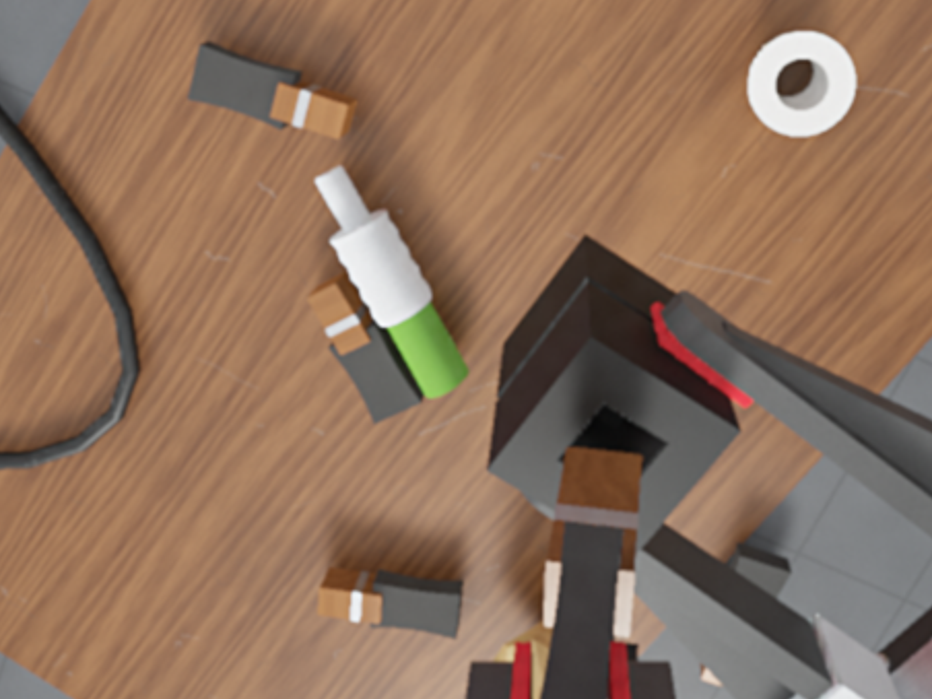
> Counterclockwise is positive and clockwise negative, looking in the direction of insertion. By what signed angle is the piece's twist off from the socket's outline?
+32°
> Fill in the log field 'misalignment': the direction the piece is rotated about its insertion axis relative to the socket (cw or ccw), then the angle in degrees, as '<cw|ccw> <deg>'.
ccw 32
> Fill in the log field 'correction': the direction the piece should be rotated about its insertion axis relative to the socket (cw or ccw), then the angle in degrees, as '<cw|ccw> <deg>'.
cw 32
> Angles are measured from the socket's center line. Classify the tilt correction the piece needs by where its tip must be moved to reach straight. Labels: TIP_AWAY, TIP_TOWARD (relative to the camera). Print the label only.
TIP_AWAY
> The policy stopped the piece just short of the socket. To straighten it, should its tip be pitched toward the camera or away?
Its tip should be pitched away from the camera.
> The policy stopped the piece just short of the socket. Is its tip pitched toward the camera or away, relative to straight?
Its tip is pitched toward the camera.
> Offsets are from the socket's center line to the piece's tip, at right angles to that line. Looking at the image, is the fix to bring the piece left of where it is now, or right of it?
The fix is to bring it right.
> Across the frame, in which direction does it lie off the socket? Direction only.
left
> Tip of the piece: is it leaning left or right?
Right.
